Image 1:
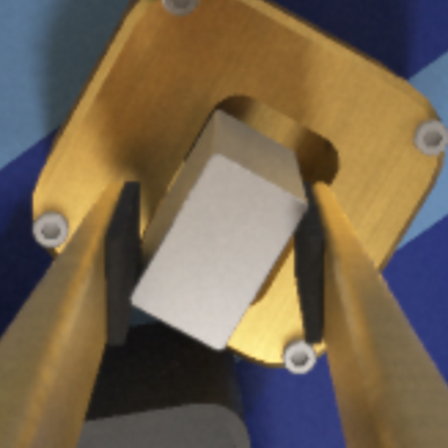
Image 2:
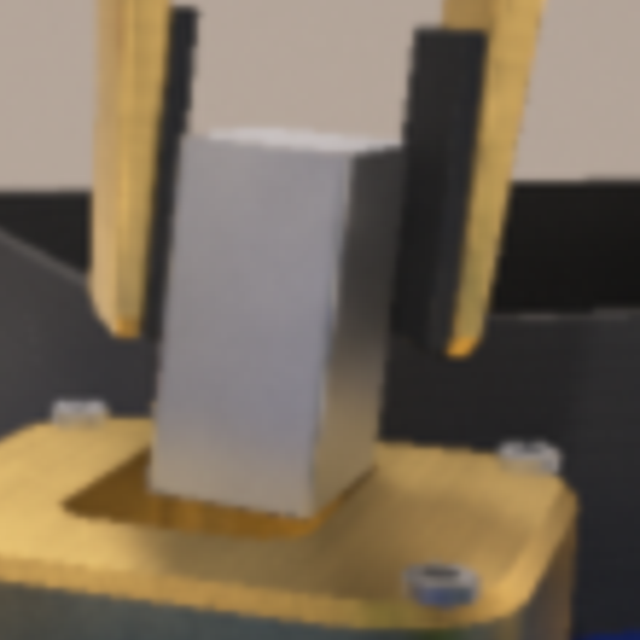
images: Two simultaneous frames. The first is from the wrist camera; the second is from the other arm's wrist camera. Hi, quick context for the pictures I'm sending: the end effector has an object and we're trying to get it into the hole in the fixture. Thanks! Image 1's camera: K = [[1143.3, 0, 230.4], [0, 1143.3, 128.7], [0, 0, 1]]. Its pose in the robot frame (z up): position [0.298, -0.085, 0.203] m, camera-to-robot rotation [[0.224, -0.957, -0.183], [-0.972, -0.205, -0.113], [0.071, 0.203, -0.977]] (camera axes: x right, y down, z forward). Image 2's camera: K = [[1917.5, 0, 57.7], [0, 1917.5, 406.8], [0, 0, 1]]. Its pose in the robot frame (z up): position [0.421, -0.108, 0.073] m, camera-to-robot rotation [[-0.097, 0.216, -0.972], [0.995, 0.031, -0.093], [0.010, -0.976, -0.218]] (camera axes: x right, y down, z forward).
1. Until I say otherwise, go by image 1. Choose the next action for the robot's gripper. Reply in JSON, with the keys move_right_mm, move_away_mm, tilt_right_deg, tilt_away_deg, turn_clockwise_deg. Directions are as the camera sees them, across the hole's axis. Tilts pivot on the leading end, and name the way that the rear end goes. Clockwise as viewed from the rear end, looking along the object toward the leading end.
{"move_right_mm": 2.6, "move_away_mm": 2.6, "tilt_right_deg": 4, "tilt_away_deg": 1, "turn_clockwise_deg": 0}

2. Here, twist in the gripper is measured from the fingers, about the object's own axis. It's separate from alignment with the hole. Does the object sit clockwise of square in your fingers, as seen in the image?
Yes

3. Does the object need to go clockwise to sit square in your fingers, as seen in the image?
No
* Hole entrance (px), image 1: (239,203)
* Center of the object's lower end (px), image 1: (219,194)
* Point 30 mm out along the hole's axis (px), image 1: (257,264)
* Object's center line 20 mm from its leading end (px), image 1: (218,231)
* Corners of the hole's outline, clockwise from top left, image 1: (227,83), (350,151), (251,318), (129,255)
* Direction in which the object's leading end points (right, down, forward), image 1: [0.00, -0.21, 0.98]
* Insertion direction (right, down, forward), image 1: [-0.07, -0.20, 0.98]
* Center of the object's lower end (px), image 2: (265,478)
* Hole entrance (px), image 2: (225,484)
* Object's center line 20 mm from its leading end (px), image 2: (288,255)
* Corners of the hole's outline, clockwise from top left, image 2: (41,513), (164,435), (388,458), (300,545)
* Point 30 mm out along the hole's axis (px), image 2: (235,148)
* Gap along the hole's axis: 0.9 mm
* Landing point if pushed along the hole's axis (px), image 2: (264,488)
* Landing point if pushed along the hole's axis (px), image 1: (219,192)

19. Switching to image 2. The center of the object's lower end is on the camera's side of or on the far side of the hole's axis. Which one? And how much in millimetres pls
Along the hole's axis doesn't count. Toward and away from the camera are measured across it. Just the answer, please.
1.1 mm to the camera's side

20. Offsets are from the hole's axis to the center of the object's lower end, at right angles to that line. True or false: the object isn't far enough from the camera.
True
